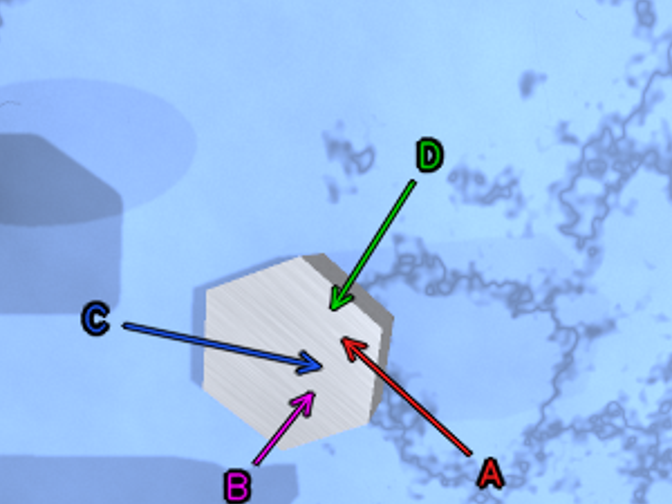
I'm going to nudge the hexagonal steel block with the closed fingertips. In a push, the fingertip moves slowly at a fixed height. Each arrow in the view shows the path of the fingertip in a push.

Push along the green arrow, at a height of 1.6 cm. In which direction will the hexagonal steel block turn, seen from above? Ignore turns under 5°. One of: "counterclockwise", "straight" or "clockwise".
straight

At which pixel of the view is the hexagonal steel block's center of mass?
(303, 351)

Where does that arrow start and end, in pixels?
From (412, 182) to (333, 307)
